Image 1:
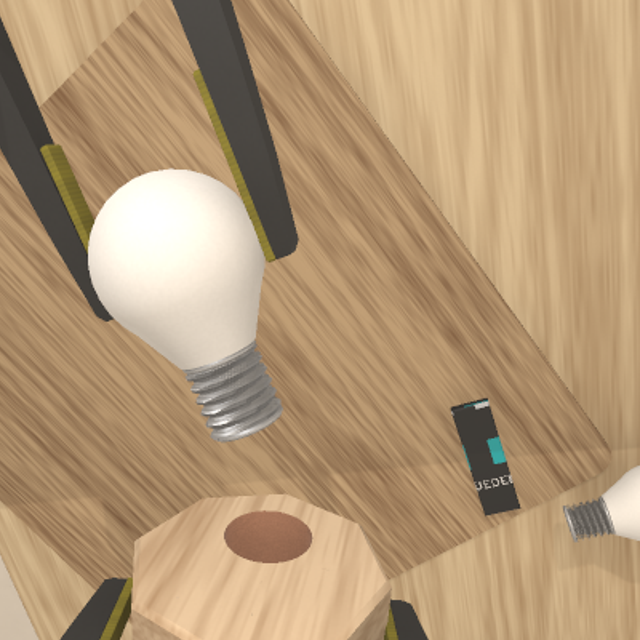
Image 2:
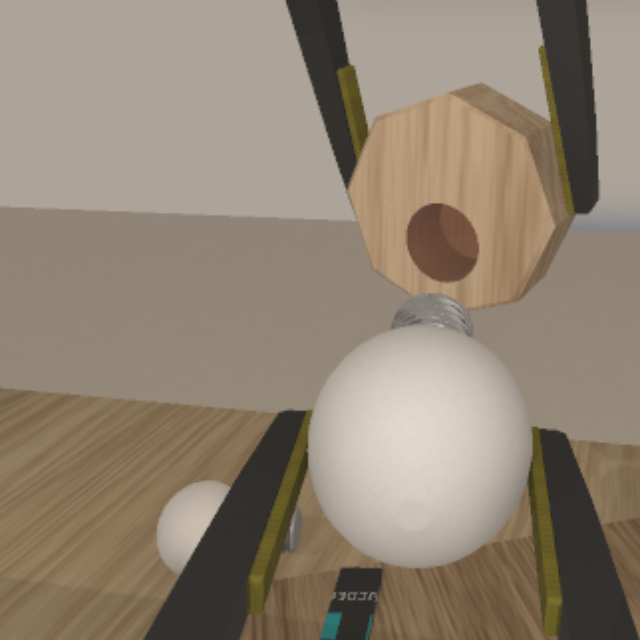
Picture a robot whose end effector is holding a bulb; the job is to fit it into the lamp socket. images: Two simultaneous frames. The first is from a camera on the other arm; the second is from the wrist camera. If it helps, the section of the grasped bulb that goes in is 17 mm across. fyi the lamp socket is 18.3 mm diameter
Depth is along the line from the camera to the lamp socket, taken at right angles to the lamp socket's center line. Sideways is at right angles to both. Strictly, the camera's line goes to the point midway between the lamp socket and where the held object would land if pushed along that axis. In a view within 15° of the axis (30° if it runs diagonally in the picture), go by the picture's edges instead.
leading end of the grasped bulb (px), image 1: (248, 424)
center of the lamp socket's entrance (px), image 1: (268, 535)
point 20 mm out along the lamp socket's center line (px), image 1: (272, 448)
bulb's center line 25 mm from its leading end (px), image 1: (202, 317)
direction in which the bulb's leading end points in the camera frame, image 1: [0.36, 0.91, 0.21]
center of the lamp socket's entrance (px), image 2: (441, 243)
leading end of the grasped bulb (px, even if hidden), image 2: (432, 330)
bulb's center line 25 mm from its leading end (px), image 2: (425, 396)
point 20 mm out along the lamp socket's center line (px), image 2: (396, 272)
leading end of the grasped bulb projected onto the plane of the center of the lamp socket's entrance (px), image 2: (472, 297)
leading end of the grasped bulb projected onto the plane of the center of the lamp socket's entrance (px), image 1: (245, 501)

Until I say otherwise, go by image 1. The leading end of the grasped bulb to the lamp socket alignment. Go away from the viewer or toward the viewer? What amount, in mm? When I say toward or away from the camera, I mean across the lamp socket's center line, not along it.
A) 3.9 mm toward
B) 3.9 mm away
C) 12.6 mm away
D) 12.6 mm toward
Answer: D

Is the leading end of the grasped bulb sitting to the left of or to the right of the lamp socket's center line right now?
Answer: left

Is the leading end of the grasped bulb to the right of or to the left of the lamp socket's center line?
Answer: left

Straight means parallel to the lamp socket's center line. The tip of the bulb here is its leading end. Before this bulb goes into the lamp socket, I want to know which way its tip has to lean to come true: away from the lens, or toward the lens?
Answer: Away from the lens
